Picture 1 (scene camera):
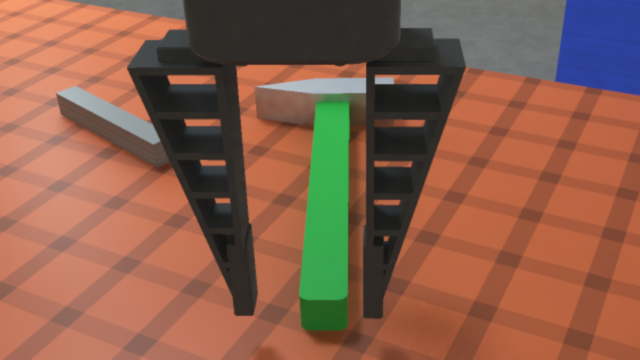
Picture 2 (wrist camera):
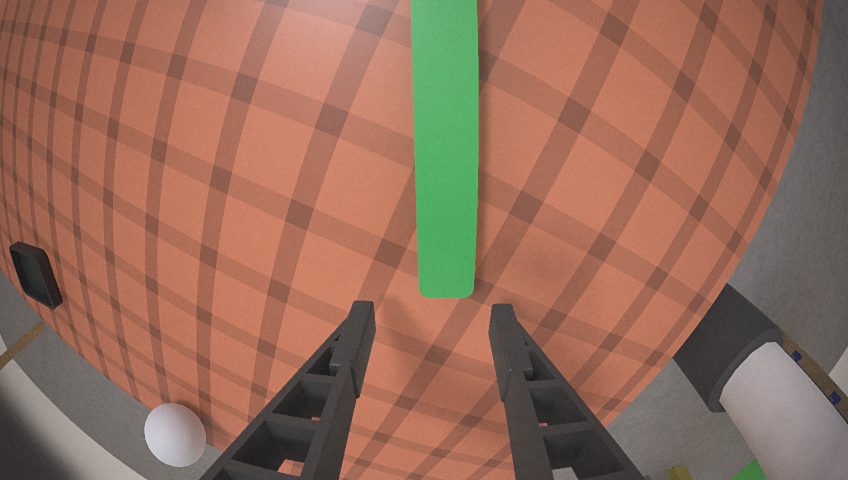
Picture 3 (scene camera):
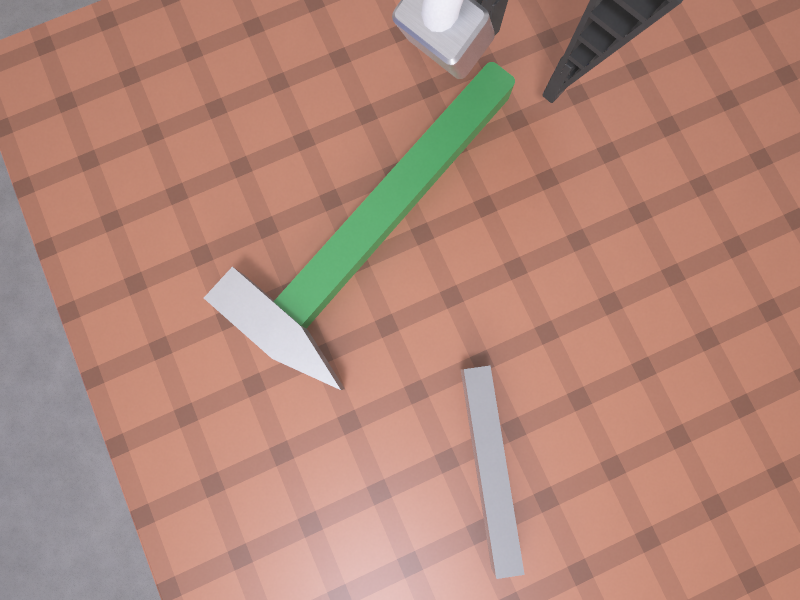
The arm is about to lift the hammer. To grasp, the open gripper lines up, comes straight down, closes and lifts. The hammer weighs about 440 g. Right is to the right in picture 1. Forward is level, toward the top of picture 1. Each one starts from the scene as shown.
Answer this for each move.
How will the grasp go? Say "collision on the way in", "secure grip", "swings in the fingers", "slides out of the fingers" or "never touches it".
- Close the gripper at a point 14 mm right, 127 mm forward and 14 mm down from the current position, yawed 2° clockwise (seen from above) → swings in the fingers
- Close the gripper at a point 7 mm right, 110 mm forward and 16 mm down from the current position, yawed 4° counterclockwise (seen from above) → swings in the fingers
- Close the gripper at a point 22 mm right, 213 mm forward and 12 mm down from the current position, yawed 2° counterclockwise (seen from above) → collision on the way in
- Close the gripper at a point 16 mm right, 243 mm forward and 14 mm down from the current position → collision on the way in
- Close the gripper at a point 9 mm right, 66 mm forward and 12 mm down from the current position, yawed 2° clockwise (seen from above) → swings in the fingers
